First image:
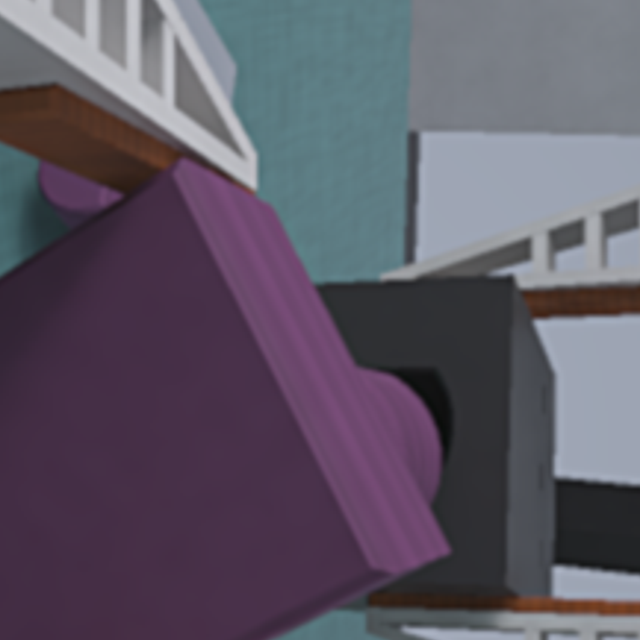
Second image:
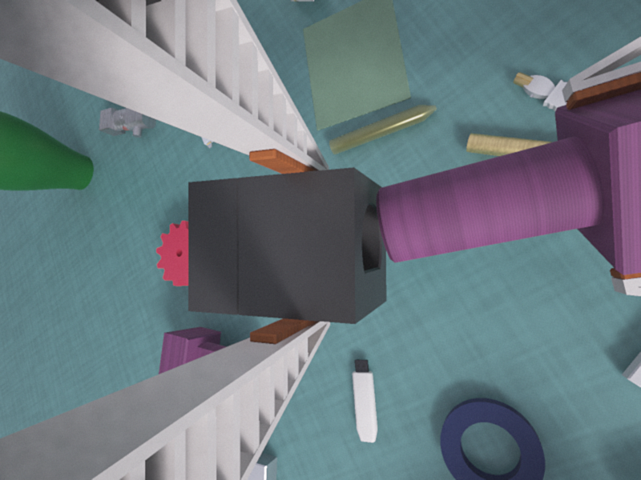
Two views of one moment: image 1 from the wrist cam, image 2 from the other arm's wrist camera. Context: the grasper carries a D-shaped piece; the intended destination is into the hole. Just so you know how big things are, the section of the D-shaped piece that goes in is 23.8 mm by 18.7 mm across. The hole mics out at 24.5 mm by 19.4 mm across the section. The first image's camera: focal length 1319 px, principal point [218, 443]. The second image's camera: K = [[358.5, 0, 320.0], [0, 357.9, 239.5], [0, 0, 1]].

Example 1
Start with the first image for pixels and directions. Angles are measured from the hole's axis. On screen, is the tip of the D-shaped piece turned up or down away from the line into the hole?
up
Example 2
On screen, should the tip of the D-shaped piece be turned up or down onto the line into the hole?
down
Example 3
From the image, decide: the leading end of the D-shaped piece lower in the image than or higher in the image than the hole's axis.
lower
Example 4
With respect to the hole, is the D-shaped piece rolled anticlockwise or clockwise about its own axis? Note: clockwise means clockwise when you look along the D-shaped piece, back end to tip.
anticlockwise
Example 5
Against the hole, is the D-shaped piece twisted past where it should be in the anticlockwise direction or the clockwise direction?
anticlockwise
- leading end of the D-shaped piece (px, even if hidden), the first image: [347, 460]
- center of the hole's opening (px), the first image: [353, 427]
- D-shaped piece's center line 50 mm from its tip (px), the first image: [198, 465]
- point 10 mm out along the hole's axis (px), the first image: [333, 409]
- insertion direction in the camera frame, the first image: [0.34, 0.20, 0.92]
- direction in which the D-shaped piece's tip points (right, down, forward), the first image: [0.35, 0.00, 0.93]
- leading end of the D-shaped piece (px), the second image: [386, 227]
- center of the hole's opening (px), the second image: [373, 245]
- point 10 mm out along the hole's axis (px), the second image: [406, 245]
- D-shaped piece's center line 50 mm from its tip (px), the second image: [585, 183]
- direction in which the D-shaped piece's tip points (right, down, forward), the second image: [-0.91, 0.21, 0.35]
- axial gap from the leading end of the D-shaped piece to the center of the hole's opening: 4 mm
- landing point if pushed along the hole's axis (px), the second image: [372, 228]
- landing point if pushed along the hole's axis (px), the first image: [355, 467]
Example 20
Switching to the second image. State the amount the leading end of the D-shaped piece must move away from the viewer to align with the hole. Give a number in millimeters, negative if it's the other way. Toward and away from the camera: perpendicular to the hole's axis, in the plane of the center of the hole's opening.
0
